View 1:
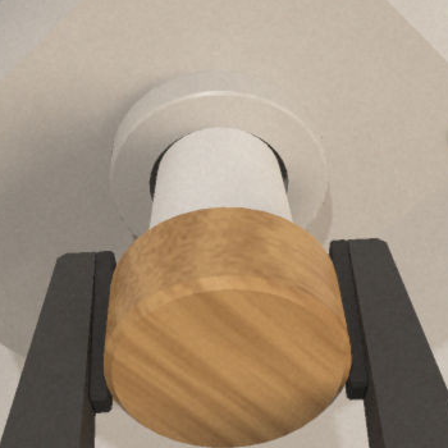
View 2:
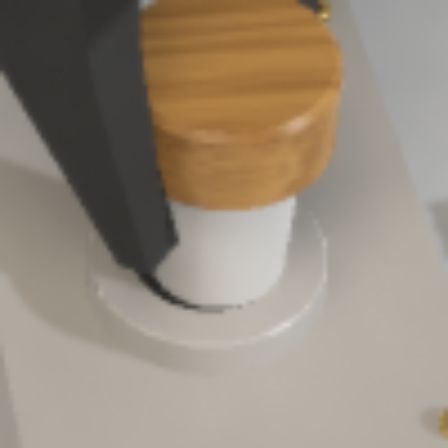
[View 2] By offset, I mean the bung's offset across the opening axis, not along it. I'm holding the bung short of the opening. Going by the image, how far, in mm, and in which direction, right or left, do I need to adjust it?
1.3 mm, left
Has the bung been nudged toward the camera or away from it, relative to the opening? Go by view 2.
Toward it
